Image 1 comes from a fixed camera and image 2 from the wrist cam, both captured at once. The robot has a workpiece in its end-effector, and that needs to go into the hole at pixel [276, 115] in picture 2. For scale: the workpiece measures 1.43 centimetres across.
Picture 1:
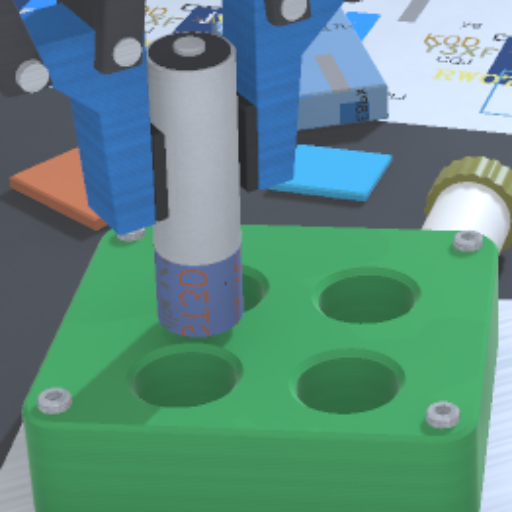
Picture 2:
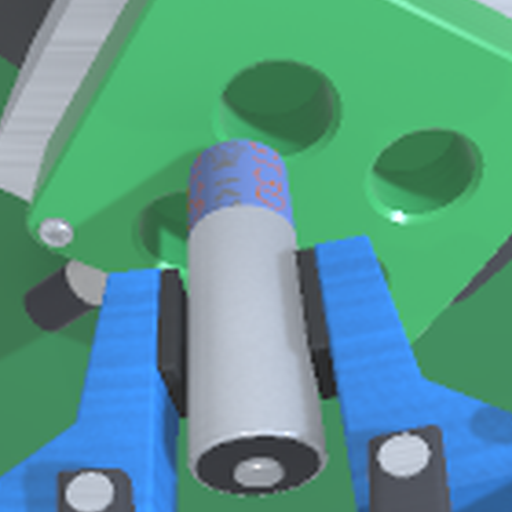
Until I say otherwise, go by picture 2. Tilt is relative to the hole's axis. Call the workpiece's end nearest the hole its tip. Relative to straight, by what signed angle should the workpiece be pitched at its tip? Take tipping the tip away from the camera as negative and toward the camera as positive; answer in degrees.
-3°
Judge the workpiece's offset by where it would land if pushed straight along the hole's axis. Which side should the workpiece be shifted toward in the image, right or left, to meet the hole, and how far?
Right, 6.3 mm
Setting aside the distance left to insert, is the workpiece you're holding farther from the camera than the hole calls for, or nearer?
Farther
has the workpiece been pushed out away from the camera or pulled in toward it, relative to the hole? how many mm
pushed out away from the camera, 9.0 mm
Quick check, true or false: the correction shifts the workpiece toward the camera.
True
